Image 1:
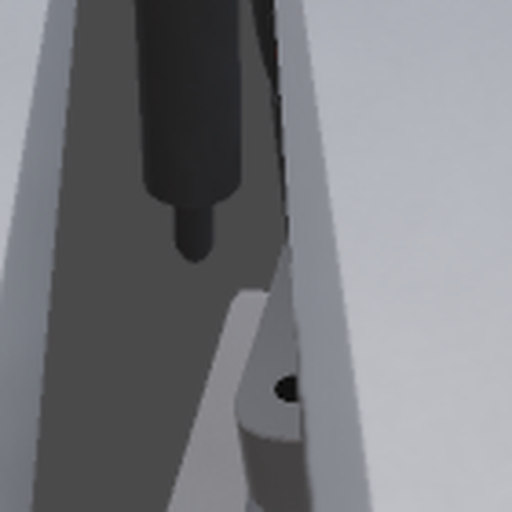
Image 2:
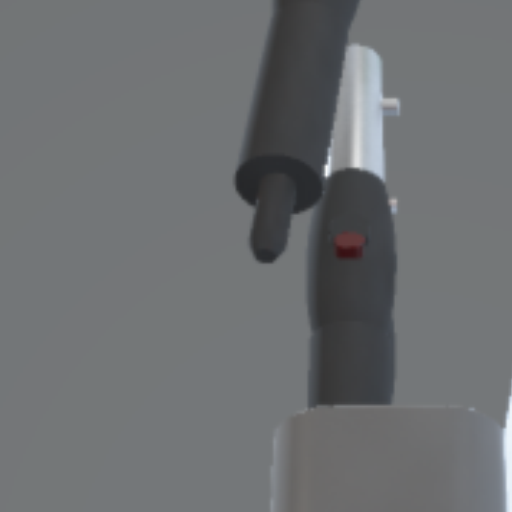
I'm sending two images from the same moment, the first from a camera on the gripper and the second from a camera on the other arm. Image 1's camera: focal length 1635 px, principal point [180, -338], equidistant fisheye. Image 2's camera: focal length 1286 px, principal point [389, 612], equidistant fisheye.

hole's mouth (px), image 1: [293, 388]
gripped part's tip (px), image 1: [194, 255]
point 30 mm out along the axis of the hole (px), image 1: [273, 218]
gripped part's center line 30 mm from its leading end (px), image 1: [188, 52]
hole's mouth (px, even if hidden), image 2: [339, 445]
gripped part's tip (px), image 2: [265, 256]
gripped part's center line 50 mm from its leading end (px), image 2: [314, 2]
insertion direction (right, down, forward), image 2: [0.00, 0.93, -0.37]
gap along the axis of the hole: 25.4 mm
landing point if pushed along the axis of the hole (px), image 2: [254, 434]
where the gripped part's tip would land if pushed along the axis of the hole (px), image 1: [217, 395]
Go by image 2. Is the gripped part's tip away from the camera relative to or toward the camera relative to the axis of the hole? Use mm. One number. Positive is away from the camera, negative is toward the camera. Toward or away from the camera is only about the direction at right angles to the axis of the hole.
-1.8
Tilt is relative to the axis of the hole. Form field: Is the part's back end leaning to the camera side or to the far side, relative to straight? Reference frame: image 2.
The back end leans 2° to the far side.
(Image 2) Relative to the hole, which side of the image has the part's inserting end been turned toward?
Left
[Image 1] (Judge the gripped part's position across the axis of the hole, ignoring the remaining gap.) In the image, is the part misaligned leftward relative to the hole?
Yes
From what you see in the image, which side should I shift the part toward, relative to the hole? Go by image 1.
The right
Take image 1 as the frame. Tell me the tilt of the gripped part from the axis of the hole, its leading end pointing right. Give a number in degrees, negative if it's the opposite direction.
-5
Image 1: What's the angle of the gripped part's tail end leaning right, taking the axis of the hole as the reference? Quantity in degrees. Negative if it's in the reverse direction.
5
